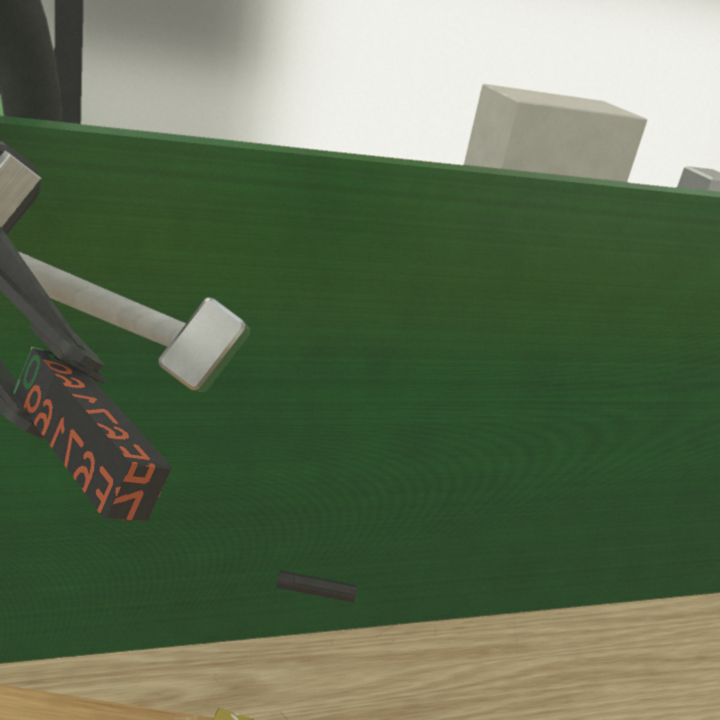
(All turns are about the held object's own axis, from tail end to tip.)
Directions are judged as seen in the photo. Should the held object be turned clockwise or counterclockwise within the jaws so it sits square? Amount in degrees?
Clockwise, 17°

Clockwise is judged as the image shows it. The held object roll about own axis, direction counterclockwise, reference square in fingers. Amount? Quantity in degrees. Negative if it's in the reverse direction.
17

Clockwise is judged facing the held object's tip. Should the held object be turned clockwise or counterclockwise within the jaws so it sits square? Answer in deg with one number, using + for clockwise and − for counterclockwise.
17

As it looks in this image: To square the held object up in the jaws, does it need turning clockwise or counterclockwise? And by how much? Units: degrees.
Clockwise, 17°
